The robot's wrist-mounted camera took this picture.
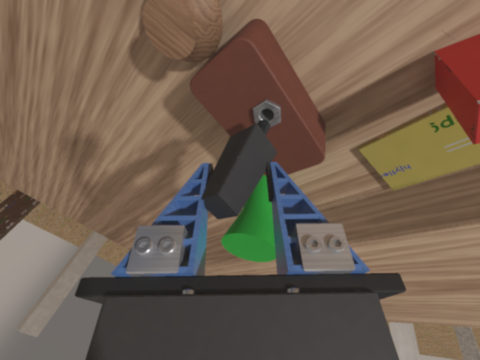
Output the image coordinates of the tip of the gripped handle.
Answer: x=264, y=124

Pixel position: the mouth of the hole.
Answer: x=266, y=115

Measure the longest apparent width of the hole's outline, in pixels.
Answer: 14 px

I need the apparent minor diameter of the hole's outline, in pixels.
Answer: 12 px

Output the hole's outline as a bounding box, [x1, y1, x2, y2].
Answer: [259, 109, 273, 121]

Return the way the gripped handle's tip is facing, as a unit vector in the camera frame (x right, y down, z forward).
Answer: [0.36, -0.69, 0.63]

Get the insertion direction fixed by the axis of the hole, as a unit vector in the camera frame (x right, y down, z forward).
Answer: [0.25, -0.72, 0.64]

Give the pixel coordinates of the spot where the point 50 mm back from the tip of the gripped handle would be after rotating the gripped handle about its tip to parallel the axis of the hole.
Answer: x=244, y=184

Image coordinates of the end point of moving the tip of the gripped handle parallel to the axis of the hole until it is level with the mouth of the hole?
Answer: x=267, y=114

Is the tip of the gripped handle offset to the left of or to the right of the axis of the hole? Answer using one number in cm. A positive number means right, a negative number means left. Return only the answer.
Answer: 0.03
